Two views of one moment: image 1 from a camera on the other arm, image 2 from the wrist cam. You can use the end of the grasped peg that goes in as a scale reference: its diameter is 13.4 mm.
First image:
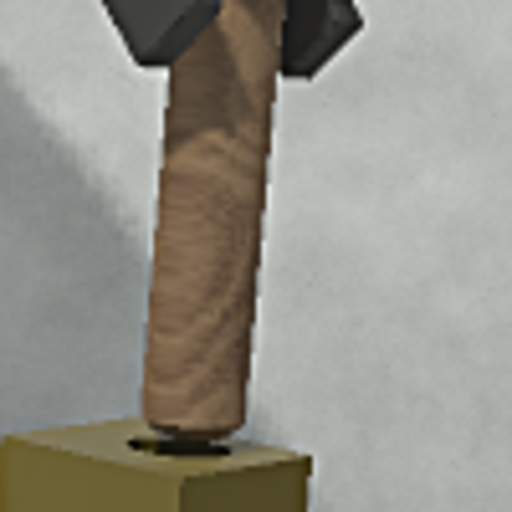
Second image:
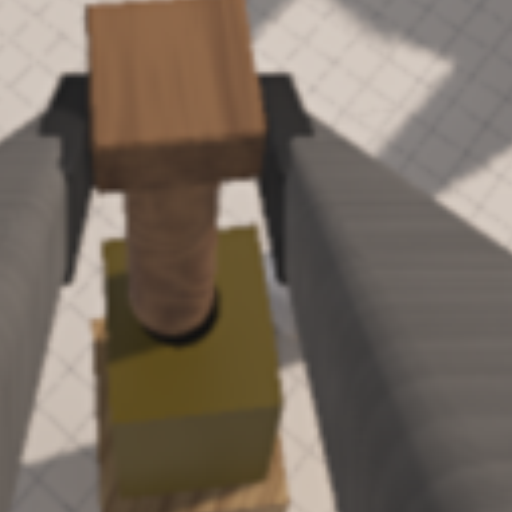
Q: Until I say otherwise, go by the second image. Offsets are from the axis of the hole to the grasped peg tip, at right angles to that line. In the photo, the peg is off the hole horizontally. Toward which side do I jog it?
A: The right side
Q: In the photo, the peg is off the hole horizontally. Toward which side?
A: The left side
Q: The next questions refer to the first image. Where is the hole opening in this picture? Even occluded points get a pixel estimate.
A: (179, 447)
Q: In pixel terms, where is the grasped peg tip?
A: (191, 432)
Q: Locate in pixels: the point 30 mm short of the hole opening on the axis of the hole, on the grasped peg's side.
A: (199, 209)
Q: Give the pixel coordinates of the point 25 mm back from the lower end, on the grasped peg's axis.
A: (208, 234)
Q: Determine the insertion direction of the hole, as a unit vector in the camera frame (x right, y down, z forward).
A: [-0.09, 0.96, 0.26]
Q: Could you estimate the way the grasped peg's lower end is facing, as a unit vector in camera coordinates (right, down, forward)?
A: [-0.09, 0.96, 0.26]
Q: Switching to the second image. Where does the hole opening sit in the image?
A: (178, 304)
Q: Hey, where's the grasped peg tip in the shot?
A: (171, 295)
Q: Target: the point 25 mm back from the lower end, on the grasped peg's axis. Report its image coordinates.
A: (171, 231)
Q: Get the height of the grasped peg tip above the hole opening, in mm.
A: 2.0
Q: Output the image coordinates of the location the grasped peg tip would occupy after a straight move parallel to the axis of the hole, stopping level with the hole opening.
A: (171, 300)
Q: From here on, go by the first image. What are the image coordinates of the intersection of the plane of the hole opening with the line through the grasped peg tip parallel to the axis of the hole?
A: (190, 447)
